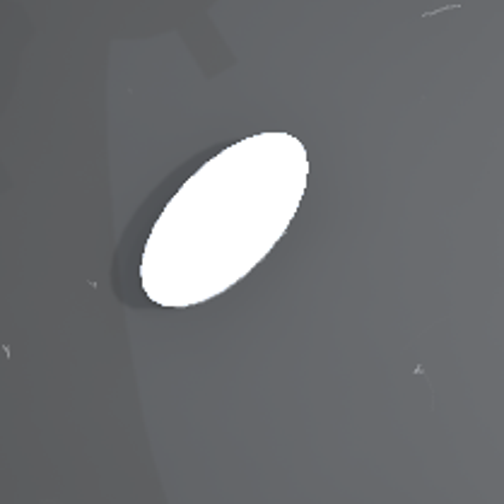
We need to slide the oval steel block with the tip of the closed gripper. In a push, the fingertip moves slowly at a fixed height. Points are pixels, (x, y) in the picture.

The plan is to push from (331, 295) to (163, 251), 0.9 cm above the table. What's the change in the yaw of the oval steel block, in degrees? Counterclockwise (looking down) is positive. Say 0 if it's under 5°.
-47
